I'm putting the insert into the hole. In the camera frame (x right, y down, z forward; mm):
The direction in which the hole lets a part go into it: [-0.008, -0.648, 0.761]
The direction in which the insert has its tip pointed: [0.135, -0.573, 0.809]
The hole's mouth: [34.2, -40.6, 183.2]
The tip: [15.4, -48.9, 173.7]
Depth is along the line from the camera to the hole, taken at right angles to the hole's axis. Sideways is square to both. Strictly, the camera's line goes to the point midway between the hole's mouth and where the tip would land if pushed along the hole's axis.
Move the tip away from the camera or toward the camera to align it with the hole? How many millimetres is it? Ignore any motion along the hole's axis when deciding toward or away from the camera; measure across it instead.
Away, 17.6 mm

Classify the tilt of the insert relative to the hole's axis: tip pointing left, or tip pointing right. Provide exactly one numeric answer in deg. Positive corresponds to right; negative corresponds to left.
6

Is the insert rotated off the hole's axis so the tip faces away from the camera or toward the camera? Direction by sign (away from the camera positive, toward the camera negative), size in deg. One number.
7

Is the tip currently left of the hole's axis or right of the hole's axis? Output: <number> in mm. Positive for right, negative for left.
-14.2
